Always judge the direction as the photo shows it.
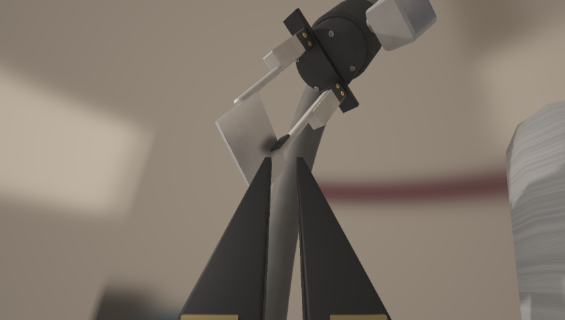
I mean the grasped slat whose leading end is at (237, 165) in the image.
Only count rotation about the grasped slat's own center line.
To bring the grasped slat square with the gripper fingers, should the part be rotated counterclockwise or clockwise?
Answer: Counterclockwise

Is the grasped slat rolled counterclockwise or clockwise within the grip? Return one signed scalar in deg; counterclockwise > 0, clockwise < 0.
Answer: -19
